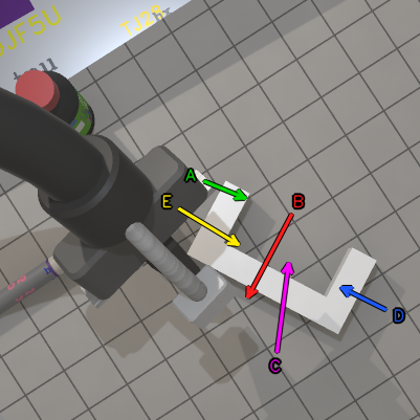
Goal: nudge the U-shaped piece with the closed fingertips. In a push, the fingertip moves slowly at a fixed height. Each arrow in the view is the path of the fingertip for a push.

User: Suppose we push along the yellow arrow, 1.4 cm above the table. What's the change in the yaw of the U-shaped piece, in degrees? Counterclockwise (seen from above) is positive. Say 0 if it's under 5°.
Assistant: 0
